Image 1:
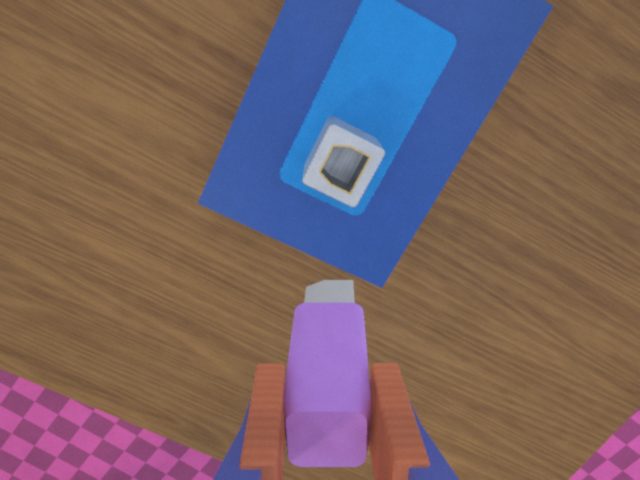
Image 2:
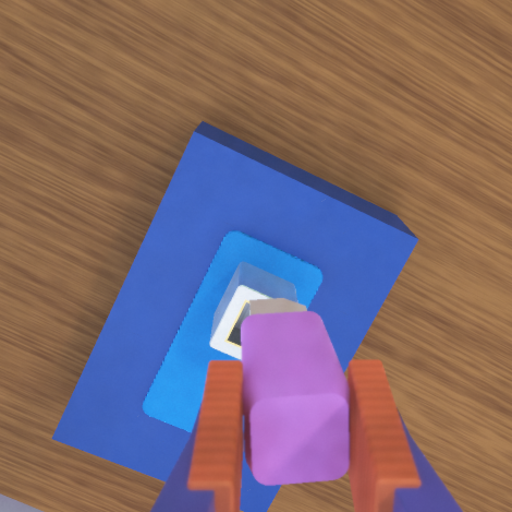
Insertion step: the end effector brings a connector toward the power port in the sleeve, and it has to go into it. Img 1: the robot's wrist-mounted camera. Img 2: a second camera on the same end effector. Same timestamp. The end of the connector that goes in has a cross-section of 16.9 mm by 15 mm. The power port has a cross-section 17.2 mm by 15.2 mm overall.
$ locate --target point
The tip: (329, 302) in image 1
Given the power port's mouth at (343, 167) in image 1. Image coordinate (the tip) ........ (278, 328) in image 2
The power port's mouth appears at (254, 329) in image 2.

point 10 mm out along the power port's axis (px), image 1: (344, 172)
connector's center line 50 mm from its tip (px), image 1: (327, 420)
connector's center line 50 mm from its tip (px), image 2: (297, 423)
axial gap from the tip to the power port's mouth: 63.4 mm
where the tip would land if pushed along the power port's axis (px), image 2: (271, 254)
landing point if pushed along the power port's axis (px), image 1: (327, 233)
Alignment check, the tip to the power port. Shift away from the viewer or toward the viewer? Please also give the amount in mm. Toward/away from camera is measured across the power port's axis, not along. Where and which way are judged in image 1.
toward, 28.9 mm
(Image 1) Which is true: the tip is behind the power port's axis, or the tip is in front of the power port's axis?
behind
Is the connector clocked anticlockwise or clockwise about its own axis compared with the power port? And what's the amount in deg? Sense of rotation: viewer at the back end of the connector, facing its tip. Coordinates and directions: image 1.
anticlockwise, 28°
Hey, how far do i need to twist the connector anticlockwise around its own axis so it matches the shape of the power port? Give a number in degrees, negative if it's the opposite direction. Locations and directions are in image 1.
-28
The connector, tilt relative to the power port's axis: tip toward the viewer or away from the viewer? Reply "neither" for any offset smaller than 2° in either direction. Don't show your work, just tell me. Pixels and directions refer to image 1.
toward
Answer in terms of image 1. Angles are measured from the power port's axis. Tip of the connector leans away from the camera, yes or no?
No
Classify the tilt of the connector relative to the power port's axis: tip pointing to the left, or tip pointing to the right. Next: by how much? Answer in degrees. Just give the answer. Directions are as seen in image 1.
right, 2°
